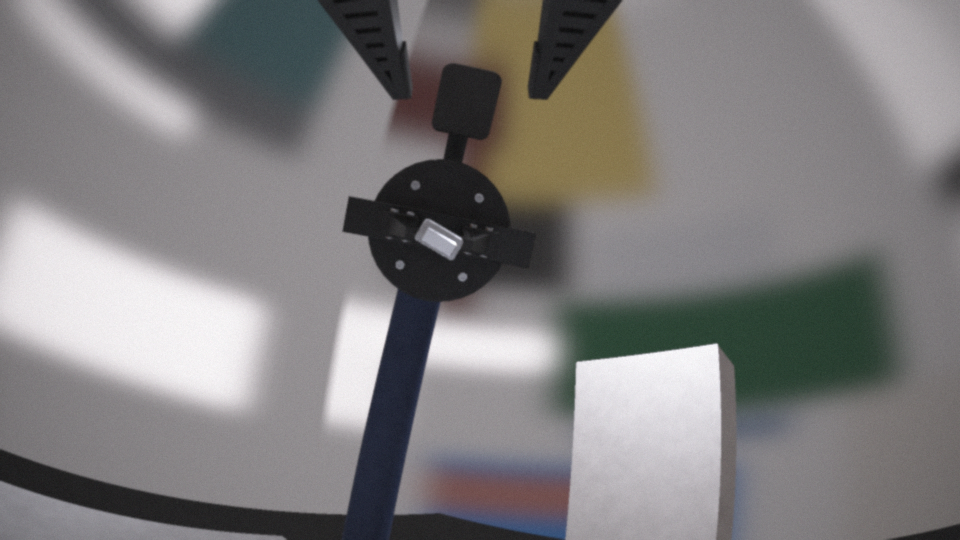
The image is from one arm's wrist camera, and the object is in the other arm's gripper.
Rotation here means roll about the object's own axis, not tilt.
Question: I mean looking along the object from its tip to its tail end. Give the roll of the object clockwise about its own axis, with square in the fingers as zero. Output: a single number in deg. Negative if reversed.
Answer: 19

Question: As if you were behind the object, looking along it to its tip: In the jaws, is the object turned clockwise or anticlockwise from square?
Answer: Anticlockwise

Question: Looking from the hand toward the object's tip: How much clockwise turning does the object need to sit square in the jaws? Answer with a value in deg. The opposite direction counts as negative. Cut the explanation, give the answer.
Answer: 19
